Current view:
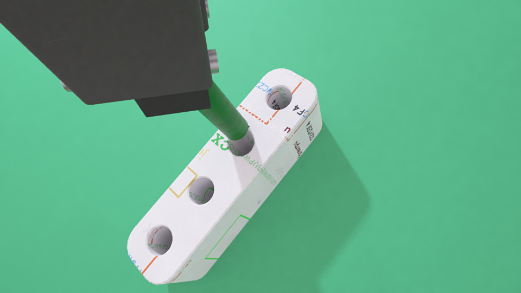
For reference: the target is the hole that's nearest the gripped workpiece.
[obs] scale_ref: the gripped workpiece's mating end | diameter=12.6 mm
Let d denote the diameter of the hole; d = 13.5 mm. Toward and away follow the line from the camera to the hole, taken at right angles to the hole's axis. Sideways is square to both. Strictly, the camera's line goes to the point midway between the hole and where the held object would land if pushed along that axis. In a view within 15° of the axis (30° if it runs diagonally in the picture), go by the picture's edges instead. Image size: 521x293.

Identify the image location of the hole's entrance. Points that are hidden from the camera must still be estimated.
(240, 142)
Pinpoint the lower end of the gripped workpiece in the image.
(237, 130)
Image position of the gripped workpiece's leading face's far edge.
(232, 124)
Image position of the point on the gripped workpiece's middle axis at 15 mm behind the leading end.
(225, 116)
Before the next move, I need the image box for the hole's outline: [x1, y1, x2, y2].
[228, 130, 253, 155]
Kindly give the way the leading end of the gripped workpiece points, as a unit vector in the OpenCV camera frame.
[0.32, 0.36, 0.88]
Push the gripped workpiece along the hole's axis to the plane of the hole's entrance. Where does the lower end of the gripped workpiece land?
(238, 130)
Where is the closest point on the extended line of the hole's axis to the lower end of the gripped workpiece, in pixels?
(240, 142)
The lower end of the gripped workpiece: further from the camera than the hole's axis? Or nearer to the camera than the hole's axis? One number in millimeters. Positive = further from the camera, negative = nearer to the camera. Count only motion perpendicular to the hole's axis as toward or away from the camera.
6.5
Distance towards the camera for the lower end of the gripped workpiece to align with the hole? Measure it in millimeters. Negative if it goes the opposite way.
6.5
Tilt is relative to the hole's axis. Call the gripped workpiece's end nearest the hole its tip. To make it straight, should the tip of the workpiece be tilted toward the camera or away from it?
The tip should be tilted 2.7° away from the camera.
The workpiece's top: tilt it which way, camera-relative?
Toward the camera.
